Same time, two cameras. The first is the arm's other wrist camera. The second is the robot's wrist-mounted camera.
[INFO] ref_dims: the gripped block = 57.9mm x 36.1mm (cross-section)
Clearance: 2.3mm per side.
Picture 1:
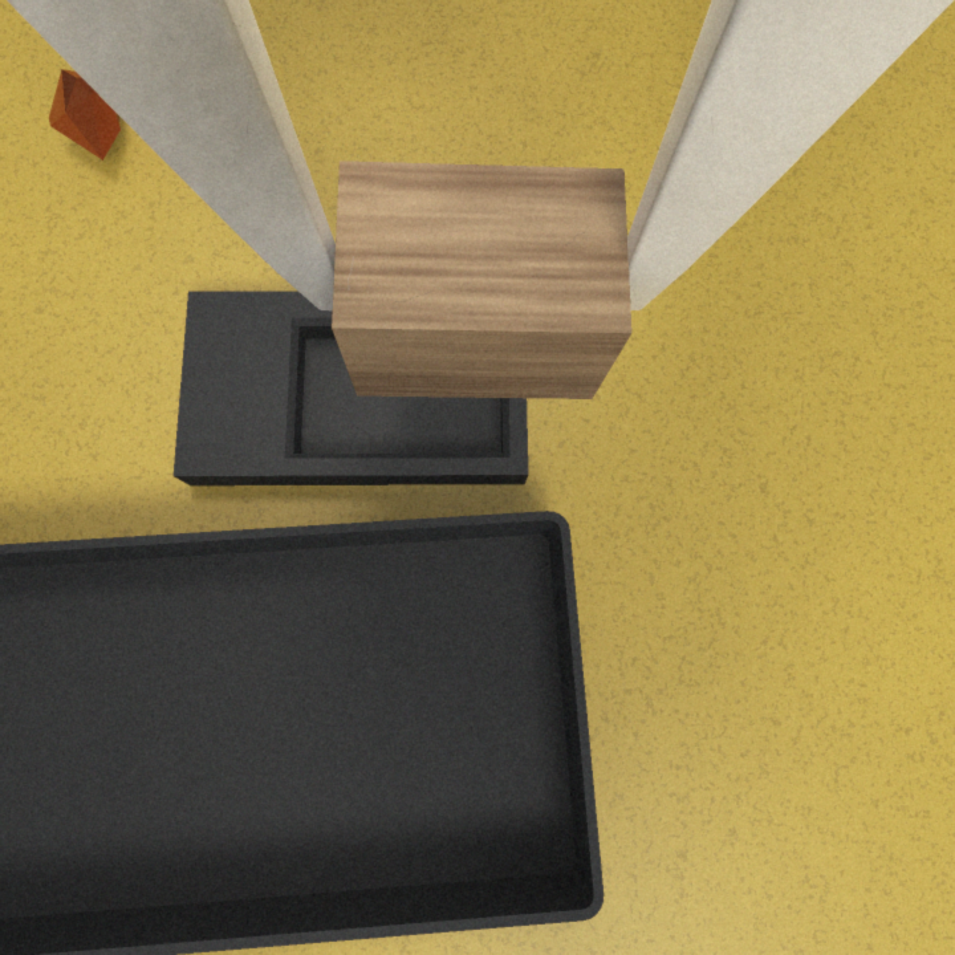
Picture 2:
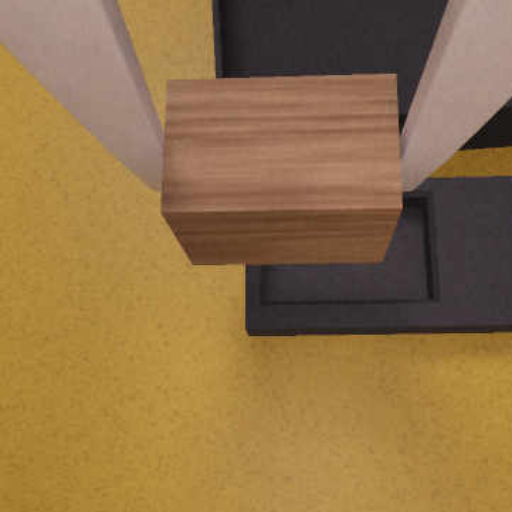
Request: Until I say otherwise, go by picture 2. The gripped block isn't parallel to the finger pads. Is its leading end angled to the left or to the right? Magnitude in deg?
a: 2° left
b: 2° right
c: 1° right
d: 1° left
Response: b
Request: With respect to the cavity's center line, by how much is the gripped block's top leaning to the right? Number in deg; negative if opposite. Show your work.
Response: Leading end at [286, 209]
30 mm back along its center line: [282, 161]
If it were straight, that would be at [284, 161]
The difference has a component of 2.2 px to the left
At about 3.81 px/mm, that's 2.2 / 3.81 = 0.6 mm
Its top leans asin(0.6 / 30) = 1° that way, so its leading end points to the right
Answer: -1
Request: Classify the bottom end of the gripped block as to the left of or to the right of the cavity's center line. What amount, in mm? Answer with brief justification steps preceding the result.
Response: Leading end at [286, 209], cavity at [348, 246]
Gap along the axis ≈ 38.5 mm
Pushed straight in, it lands at [288, 251]
Its miss has a component of 58.9 px to the left
Scale that way ≈ 2.66 px/mm
Offset = 58.9 / 2.66 = 22.1 mm
Answer: 22.1 mm left
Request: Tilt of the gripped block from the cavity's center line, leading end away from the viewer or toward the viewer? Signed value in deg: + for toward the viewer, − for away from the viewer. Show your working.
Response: Leading end at [286, 209]
30 mm back along its center line: [282, 161]
If it were straight, that would be at [284, 161]
The difference has a component of 0.1 px toward the viewer
At about 3.51 px/mm, that's 0.1 / 3.51 = 0.0 mm
Its top leans asin(0.0 / 30) = 0° that way
Answer: 0
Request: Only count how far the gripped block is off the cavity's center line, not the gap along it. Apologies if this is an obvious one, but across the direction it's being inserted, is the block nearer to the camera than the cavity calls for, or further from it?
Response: nearer
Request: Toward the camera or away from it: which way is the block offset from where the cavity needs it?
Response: Toward
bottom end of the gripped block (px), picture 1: [475, 329]
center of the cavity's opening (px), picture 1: [399, 386]
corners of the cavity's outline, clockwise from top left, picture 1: [297, 323], [501, 324], [503, 451], [291, 452]
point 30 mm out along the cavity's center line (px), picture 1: [389, 347]
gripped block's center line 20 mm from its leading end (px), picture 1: [478, 292]
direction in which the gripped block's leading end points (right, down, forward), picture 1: [-0.04, 0.21, 0.98]
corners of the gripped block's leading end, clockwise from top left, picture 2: [196, 158], [378, 154], [382, 262], [192, 265]
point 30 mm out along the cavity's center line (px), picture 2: [355, 214]
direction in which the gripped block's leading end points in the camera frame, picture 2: [0.04, 0.21, 0.98]
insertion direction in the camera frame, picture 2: [0.02, 0.21, 0.98]
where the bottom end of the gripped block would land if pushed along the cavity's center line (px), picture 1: [473, 382]
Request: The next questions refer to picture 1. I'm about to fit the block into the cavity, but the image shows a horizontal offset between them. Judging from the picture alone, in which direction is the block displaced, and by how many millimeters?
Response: Right, 22.5 mm.
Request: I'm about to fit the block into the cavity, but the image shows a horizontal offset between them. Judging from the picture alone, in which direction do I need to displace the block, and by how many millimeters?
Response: Left, 22.5 mm.
